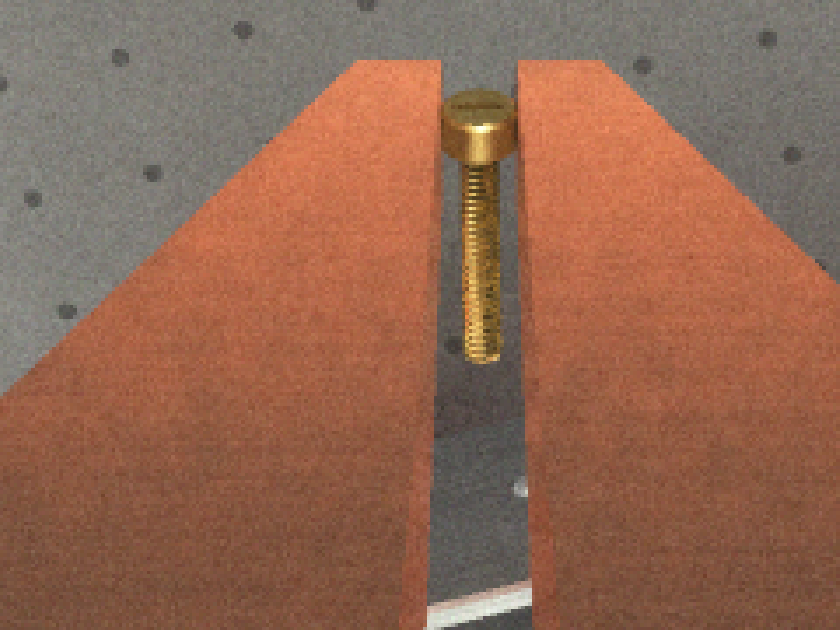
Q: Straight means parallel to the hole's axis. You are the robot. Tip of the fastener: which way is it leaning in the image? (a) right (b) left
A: b
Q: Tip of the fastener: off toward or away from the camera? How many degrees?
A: Away, 12°
